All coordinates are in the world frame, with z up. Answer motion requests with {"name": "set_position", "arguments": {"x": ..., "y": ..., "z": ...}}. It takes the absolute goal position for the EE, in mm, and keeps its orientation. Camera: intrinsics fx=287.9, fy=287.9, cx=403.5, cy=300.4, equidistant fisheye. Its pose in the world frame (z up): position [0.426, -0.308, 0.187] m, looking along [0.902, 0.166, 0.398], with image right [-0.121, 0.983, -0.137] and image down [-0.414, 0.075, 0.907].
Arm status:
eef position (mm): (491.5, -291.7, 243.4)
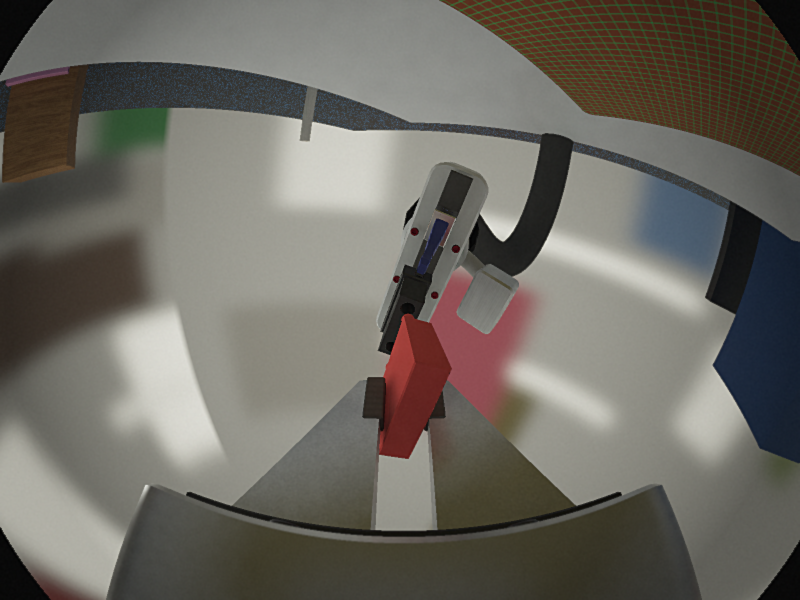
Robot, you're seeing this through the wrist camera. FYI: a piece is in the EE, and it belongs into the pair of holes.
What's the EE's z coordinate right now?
243.4
